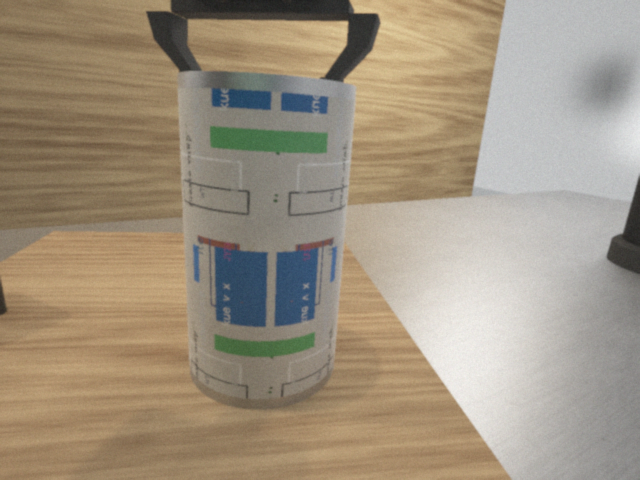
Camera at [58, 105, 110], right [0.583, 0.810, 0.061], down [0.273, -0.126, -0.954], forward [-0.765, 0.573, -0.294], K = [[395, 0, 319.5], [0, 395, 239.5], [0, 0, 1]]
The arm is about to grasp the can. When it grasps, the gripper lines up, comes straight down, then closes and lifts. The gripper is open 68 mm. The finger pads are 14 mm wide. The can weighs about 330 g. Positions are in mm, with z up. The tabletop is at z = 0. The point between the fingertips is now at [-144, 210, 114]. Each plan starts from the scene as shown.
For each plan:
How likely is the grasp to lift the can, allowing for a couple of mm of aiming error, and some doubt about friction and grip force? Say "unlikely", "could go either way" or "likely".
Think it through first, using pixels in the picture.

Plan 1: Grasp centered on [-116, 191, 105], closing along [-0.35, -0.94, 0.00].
Open fingertips: [174, 121] and [322, 129]
Their height above the table: 105 mm
Way in: clear.
The fingers overlap it by 17 mm from their tips.
They meet a corner or a slope.
That's too steep for friction to hold.
Answer: unlikely

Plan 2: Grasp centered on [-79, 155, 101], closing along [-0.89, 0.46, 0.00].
Open fingertips: [215, 134] and [189, 147]
Their height above the table: 101 mm
Way in: a finger hits the can at [234, 84].
Answer: unlikely
